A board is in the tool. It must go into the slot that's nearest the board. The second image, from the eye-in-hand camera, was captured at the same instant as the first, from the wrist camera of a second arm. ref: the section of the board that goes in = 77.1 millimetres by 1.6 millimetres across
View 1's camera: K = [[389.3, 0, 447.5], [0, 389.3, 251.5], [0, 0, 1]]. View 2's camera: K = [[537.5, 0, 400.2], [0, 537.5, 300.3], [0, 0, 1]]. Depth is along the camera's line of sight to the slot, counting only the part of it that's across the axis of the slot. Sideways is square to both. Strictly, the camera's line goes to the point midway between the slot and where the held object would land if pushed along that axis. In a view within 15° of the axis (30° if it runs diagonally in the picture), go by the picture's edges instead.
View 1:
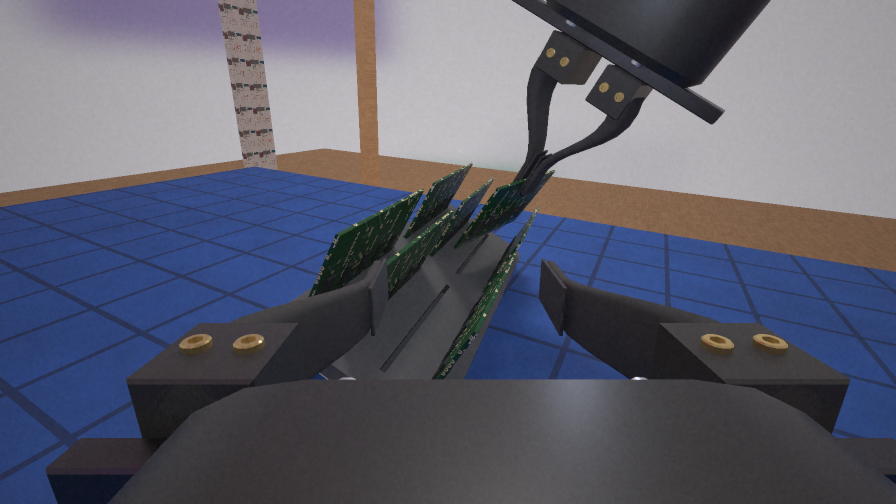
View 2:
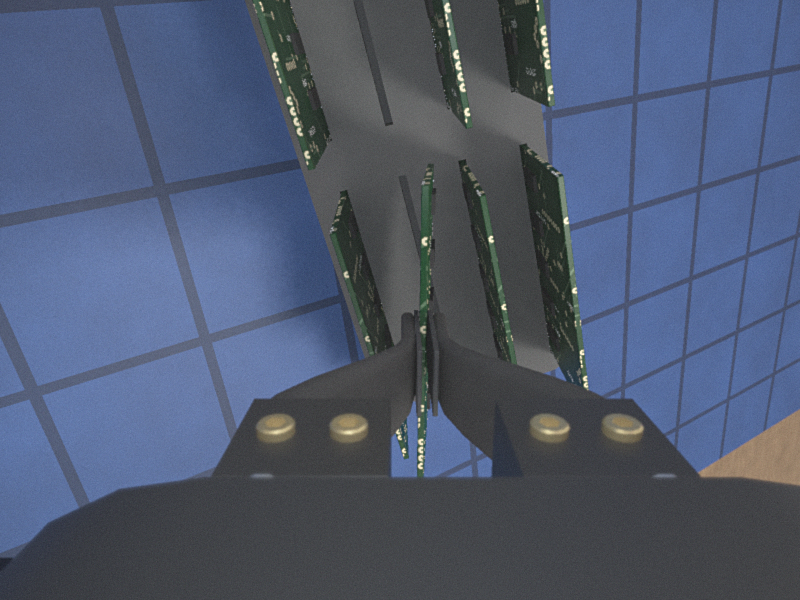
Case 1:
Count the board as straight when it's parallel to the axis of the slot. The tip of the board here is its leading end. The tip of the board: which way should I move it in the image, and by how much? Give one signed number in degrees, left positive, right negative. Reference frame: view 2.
5°
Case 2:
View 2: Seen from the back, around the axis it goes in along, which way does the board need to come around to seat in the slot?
Counterclockwise
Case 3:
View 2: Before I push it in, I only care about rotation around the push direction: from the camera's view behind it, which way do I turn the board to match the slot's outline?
Counterclockwise
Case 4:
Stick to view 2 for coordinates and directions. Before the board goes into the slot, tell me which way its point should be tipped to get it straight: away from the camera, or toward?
Toward
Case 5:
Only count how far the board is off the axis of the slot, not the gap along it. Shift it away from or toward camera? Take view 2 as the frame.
Away
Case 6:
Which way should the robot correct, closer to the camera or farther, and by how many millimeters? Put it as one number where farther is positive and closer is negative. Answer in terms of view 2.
+6.8 mm
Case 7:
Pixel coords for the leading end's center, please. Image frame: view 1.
x=487, y=232
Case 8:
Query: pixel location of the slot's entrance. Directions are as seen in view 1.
x=474, y=251
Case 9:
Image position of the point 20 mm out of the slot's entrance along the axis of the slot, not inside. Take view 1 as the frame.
x=489, y=228
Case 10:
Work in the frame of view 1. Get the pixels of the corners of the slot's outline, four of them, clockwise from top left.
x=486, y=233, x=488, y=235, x=459, y=274, x=455, y=272
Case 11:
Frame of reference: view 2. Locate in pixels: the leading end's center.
x=428, y=292
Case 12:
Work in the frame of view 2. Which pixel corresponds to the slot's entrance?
x=429, y=284
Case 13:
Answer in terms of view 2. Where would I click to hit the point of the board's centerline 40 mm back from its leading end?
x=423, y=346
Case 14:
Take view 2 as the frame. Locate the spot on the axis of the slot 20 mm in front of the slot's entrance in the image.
x=434, y=311
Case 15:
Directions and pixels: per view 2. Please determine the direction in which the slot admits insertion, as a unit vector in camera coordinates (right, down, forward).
[-0.02, -0.45, 0.90]
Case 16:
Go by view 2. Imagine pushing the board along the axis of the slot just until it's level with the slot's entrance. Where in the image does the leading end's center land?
x=424, y=267
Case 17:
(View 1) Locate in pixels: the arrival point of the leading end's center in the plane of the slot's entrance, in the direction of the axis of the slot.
x=472, y=255
